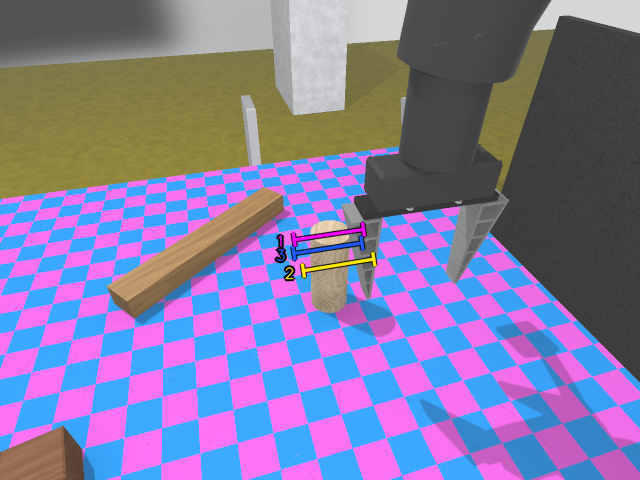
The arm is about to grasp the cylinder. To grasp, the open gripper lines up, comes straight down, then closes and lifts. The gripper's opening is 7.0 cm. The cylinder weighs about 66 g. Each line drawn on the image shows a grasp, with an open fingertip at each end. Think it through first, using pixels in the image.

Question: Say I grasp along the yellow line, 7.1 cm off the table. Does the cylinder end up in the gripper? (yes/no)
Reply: Open fingertips: (303, 270) and (373, 259)
Way in: clear.
The fingers overlap it by 2.4 cm from their tips.
They meet a corner or a slope.
That's too steep for friction to hold.
Answer: no
